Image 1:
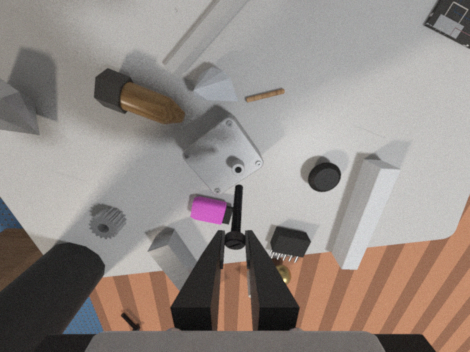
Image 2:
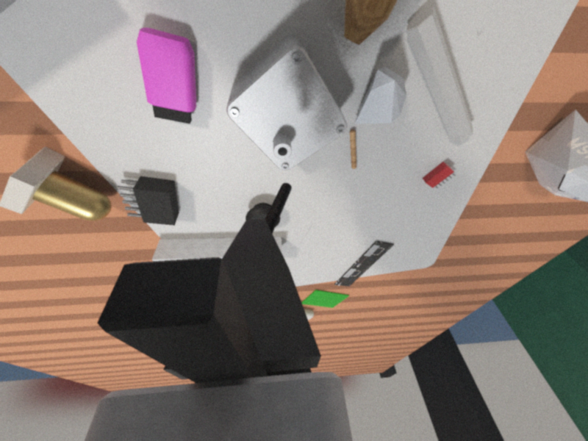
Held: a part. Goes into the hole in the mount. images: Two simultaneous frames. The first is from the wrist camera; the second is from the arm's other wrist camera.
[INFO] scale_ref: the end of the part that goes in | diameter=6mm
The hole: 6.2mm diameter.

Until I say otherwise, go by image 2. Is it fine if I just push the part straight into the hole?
No. Tilt the part's rear end 18° to the right and 5° further from the camera, pivoting on its tip. Shift the part 0.6 mm to the left. Then guide it straight in.
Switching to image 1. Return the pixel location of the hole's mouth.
(238, 169)
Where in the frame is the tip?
(239, 186)
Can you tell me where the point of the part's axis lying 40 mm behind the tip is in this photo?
(235, 238)
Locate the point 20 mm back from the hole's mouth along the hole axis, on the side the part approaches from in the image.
(238, 179)
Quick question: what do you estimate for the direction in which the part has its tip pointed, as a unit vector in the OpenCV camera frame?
[0.07, -0.67, 0.74]
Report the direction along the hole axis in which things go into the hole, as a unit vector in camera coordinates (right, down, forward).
[0.00, -0.40, 0.92]
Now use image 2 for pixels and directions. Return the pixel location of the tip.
(286, 186)
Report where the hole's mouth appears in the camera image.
(282, 151)
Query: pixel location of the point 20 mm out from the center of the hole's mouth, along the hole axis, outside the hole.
(284, 170)
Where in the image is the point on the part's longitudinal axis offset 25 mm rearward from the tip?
(272, 218)
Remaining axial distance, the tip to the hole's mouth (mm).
34.3 mm
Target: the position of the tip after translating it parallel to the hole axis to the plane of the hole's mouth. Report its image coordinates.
(283, 151)
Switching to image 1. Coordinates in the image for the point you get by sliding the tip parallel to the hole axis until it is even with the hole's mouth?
(238, 169)
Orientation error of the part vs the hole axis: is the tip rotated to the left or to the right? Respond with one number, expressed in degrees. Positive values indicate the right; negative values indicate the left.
5
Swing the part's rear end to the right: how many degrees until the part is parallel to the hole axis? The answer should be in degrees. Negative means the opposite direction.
5
